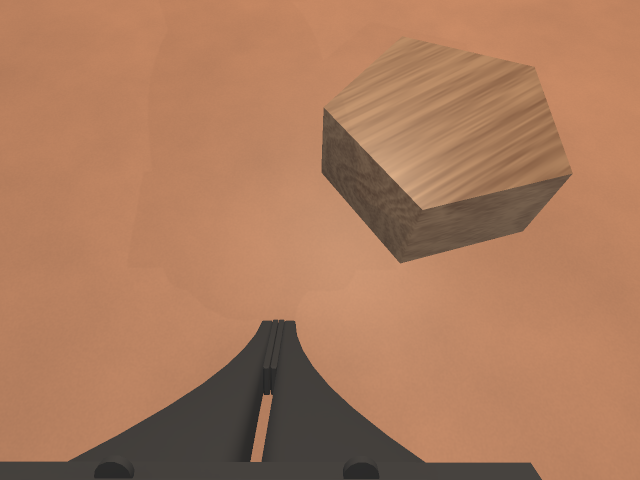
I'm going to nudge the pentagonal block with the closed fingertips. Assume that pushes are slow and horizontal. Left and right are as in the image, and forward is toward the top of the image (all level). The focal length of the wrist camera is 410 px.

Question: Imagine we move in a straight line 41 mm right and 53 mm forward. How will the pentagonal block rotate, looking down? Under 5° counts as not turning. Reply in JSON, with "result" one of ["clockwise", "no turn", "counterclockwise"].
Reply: {"result": "no turn"}
